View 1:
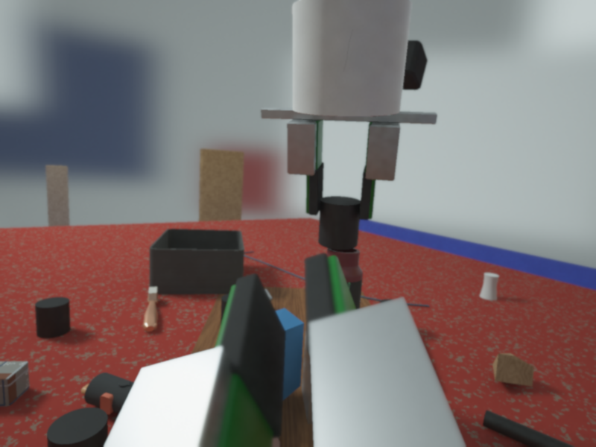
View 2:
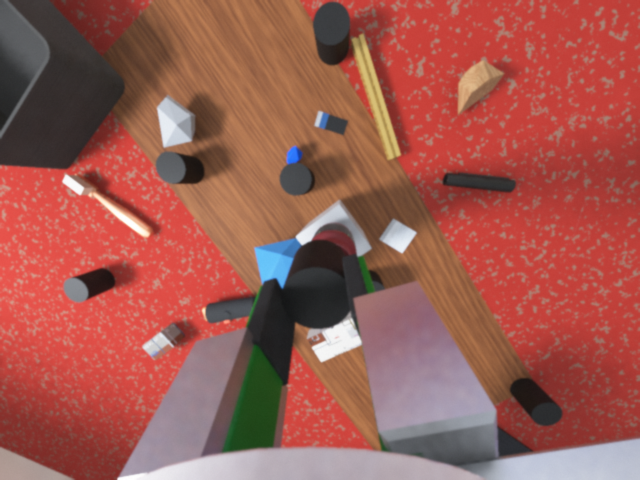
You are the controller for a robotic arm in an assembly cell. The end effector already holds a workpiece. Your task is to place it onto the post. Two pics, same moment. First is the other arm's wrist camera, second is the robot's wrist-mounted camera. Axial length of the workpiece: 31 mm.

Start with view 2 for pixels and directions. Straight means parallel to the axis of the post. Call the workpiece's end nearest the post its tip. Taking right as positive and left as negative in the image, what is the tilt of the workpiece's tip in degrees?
-4°
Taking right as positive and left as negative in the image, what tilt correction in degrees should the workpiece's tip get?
4°
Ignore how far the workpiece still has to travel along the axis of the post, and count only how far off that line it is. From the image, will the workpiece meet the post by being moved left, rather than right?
No
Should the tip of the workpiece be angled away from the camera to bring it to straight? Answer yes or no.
yes
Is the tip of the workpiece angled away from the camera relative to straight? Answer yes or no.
no
